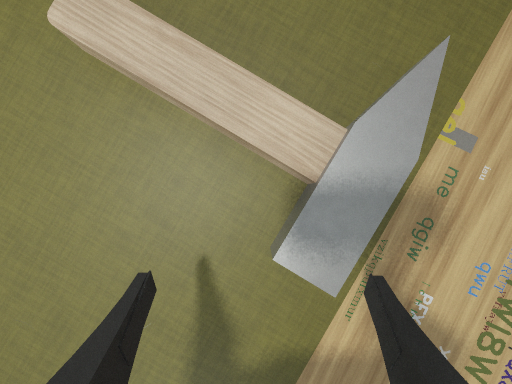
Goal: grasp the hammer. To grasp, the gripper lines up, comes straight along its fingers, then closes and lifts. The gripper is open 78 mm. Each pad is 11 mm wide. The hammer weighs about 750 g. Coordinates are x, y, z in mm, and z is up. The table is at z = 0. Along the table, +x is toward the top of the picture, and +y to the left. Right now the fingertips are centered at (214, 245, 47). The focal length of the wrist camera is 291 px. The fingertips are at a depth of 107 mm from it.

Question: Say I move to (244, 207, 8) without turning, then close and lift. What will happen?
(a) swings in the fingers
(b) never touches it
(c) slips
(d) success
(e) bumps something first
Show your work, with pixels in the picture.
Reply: Open fingertips: (257, 197) and (413, 199)
Their height above the table: 8 mm
Way in: clear.
The fingers overlap it by 32 mm from their tips.
Width at the pads: 49 mm
Once gripped, the pads press on it head-on.
Weight: about 750 g
Center of mass: (339, 174)
The pads can hold that.
Answer: d
